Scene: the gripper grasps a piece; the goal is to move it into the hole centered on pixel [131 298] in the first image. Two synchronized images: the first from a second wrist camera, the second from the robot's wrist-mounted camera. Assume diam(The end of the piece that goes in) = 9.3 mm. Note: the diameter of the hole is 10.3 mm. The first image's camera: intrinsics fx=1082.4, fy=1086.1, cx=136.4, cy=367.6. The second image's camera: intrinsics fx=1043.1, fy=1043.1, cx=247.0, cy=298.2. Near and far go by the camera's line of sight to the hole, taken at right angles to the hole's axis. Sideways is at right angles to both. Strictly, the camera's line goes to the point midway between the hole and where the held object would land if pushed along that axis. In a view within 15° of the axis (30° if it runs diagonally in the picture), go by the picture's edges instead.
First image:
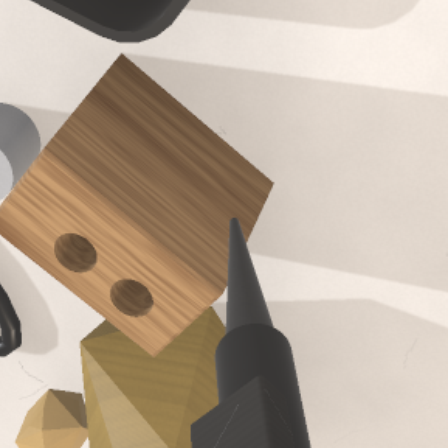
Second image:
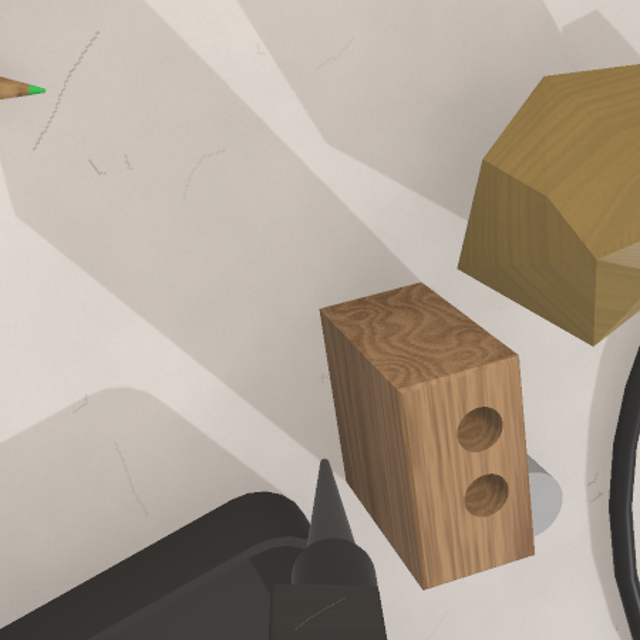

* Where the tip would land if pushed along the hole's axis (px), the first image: (236, 217)
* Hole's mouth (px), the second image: (480, 429)
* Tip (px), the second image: (324, 463)

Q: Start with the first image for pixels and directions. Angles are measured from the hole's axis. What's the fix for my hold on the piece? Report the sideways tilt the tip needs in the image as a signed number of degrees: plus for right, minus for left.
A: 14°
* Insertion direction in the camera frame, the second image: [-0.25, -0.32, 0.91]

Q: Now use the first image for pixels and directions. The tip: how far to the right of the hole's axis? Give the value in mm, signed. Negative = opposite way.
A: 11.7

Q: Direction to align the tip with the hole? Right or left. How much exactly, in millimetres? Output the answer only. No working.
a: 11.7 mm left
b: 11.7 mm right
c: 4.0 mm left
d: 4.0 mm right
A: a
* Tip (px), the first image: (234, 221)

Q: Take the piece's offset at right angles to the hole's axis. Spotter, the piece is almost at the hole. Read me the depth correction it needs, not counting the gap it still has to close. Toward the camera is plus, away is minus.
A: -32.3 mm

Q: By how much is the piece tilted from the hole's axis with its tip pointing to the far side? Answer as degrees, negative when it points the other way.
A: 13

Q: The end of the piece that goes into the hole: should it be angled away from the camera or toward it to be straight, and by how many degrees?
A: Toward the camera, 13°
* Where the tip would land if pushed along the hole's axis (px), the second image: (322, 459)
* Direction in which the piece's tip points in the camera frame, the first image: [0.01, -0.56, 0.83]
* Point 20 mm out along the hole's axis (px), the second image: (528, 475)
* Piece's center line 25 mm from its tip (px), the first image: (242, 282)
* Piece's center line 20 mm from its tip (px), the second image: (327, 502)
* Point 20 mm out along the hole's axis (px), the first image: (101, 351)

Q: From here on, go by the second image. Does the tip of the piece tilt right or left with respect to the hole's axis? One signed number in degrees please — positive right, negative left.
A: 8

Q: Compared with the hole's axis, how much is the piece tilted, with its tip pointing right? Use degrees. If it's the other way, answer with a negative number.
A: 8
